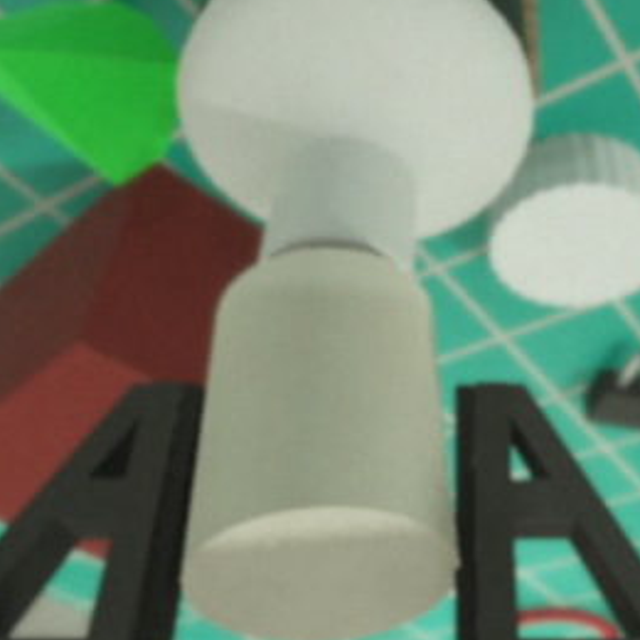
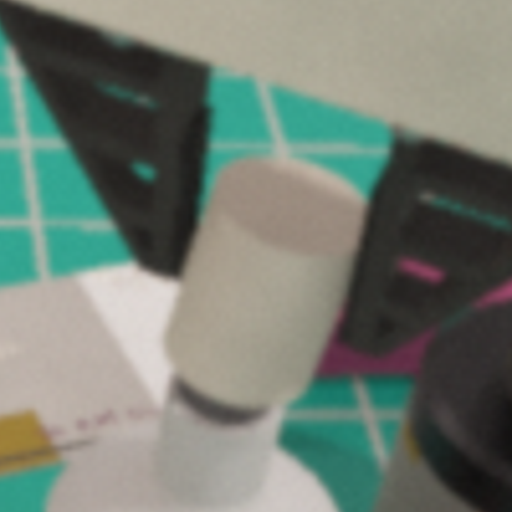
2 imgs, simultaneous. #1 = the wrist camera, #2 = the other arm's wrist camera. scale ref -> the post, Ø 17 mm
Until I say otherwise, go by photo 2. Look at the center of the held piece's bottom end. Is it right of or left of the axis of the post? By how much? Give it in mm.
Right, 0.2 mm
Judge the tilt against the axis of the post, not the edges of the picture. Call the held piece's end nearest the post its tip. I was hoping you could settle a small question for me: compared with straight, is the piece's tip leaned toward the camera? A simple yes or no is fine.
Yes
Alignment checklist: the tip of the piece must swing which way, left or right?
right
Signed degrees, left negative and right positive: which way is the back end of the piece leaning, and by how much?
+6°
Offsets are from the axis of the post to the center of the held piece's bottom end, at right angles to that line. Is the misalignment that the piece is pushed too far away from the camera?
Yes
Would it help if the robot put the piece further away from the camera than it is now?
No
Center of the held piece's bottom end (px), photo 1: (326, 322)
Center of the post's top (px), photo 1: (334, 288)
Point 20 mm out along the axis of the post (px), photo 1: (312, 455)
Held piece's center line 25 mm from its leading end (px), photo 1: (323, 553)
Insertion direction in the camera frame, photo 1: [0.00, -0.68, 0.73]
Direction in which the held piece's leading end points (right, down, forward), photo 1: [-0.10, -0.64, 0.77]
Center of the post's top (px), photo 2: (226, 391)
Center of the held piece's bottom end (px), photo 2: (235, 356)
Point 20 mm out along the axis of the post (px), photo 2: (250, 284)
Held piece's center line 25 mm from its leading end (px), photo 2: (288, 218)
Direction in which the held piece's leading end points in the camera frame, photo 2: [-0.18, 0.72, 0.67]
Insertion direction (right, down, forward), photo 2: [-0.06, 0.73, 0.68]
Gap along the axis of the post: 5.7 mm
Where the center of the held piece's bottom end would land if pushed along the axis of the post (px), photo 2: (229, 385)
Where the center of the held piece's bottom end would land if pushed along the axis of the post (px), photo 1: (331, 280)
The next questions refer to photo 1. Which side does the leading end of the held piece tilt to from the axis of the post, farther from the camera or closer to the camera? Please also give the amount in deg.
Farther, 4°
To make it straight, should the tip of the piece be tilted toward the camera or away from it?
The tip should be tilted 4° toward the camera.
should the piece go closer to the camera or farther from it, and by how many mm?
farther from the camera, 1.4 mm
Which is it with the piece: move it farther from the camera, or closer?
Move it farther from the camera, 1.4 mm.
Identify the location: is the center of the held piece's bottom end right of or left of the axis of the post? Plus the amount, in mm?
Left, 0.4 mm
